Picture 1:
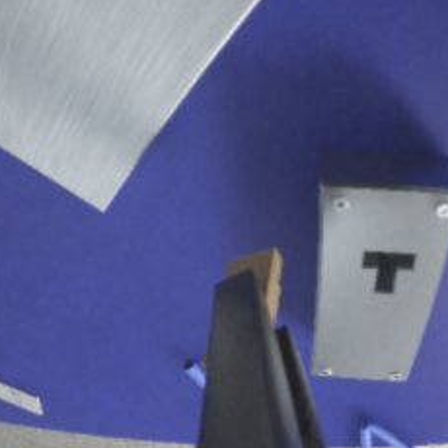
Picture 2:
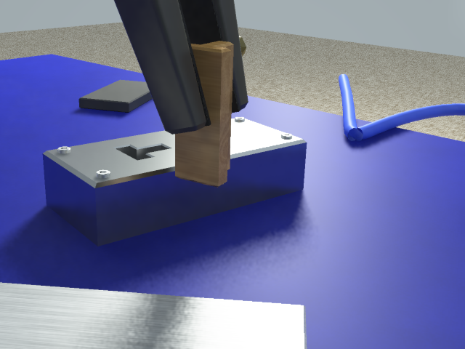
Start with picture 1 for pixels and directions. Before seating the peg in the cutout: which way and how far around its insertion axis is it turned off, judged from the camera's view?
counterclockwise 22°
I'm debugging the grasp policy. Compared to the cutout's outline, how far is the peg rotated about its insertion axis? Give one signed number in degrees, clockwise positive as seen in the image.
-22°
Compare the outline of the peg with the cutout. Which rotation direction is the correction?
Clockwise
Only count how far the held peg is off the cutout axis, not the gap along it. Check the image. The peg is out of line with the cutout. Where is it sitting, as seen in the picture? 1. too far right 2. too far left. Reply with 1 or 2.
2
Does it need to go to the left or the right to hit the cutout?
right
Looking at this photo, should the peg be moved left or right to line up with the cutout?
It should be moved right.
